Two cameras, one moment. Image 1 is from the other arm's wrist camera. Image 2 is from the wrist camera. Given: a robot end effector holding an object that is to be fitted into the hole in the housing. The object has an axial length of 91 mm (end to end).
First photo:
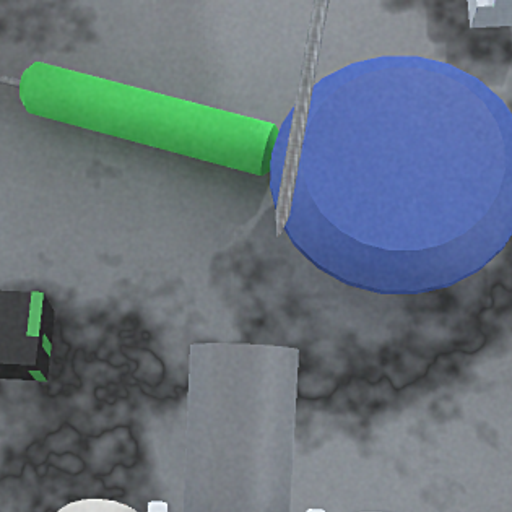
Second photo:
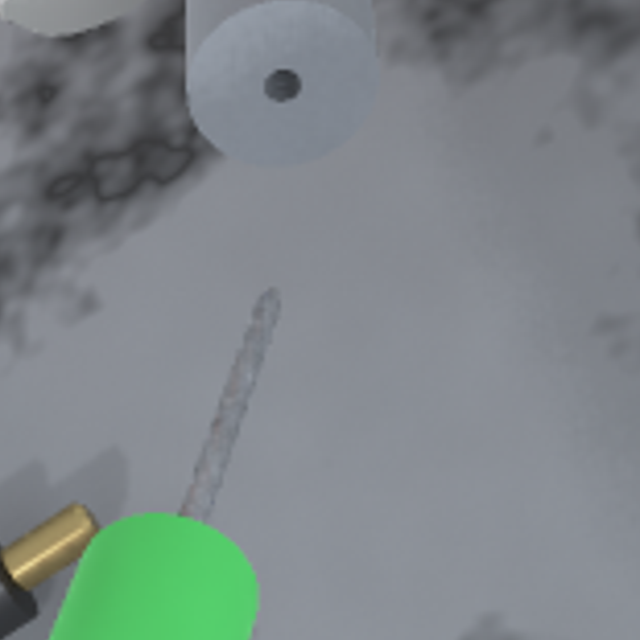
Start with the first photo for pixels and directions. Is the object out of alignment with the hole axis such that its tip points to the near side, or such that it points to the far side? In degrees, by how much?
12° to the far side

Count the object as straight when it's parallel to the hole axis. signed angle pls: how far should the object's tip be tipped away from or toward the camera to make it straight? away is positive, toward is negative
-12°

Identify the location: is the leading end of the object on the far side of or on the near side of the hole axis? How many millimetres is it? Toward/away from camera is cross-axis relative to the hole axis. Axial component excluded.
5 mm to the far side

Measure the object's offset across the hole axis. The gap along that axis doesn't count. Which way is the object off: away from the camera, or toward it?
away
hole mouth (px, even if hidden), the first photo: (244, 347)
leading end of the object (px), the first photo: (278, 236)
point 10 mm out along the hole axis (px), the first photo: (248, 266)
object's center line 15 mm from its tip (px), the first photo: (300, 112)
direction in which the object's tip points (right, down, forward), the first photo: [-0.16, 0.94, 0.30]
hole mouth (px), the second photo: (282, 85)
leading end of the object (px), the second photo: (275, 286)
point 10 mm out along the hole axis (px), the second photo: (287, 169)
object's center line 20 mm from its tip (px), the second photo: (218, 446)
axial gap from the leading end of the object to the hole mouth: 15 mm
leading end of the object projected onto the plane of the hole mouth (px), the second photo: (268, 161)
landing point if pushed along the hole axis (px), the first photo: (272, 351)

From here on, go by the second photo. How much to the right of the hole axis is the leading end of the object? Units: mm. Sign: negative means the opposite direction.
-1

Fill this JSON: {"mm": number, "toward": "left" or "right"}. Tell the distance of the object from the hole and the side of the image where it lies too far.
{"mm": 1, "toward": "left"}
